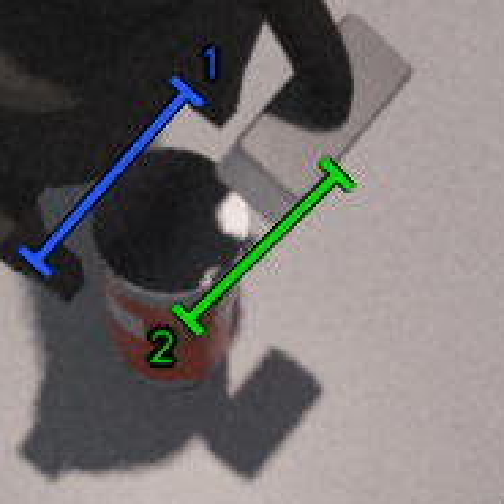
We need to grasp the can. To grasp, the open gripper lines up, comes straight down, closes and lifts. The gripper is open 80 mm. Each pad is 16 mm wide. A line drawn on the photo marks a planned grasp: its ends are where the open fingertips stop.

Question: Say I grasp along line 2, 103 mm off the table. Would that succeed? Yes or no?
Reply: No
